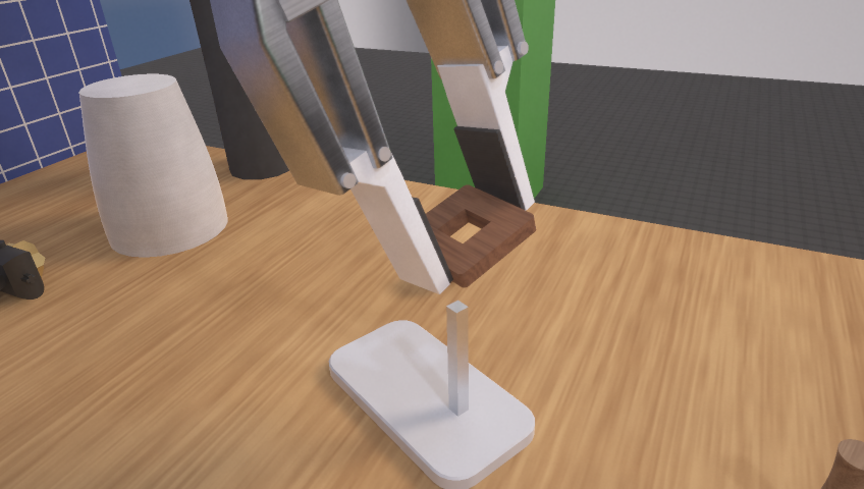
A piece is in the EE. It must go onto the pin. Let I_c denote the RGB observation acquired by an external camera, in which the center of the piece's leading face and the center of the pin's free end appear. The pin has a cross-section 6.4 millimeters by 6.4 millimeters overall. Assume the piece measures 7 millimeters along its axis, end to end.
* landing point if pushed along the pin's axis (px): (467, 293)
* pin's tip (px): (457, 306)
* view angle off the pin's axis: 54 degrees

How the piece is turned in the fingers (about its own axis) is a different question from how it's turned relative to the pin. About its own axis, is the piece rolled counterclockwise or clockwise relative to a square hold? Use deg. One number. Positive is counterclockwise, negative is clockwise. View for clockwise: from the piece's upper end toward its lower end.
-7
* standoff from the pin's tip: 26 mm

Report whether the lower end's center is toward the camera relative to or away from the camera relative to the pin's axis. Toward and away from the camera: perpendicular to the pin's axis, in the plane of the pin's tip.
away

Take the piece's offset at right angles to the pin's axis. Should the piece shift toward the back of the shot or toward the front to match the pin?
Toward the front

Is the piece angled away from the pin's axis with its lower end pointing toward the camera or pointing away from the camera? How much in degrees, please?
away, 11 degrees

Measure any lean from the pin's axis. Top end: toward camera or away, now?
toward
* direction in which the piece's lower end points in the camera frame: [0.25, 0.74, 0.63]
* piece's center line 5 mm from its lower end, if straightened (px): (467, 228)

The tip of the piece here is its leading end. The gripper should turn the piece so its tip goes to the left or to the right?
So the tip goes to the left.

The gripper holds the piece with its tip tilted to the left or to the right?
The tip is tilted to the right.
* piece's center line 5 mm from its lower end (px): (465, 230)

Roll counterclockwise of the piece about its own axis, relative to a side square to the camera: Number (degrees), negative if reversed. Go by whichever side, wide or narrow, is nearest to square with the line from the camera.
33
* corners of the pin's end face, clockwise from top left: (446, 306), (458, 300), (468, 306), (456, 313)
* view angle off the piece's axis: 51 degrees
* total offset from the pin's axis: 11 mm
